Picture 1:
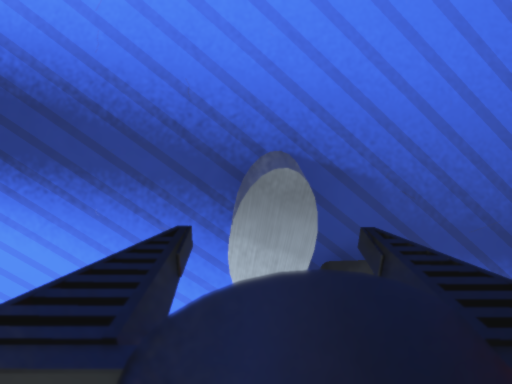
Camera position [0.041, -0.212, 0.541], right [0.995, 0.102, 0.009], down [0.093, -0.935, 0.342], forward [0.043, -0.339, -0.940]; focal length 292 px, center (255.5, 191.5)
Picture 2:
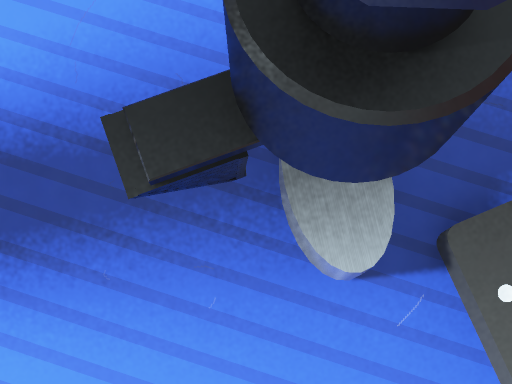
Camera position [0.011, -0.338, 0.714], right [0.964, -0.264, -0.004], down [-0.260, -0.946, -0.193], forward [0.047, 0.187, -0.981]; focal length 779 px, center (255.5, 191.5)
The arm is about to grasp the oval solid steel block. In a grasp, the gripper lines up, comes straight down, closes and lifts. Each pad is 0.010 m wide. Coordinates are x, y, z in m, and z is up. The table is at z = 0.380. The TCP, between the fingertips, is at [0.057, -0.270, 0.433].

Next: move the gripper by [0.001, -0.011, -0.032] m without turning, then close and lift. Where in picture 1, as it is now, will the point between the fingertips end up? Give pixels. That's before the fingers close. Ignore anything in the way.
[270, 225]

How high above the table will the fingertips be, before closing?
0.021 m

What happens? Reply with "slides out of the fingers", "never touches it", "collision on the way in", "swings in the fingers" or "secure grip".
secure grip

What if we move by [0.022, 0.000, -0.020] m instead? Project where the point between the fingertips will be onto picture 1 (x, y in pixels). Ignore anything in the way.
[318, 220]

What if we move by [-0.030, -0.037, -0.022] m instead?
[208, 272]

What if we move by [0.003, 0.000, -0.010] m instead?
[281, 225]

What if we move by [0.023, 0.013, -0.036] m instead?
[318, 184]

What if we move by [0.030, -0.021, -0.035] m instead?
[319, 244]

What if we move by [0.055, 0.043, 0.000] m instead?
[436, 148]

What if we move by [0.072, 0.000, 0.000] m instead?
[443, 251]

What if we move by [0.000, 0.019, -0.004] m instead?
[281, 191]
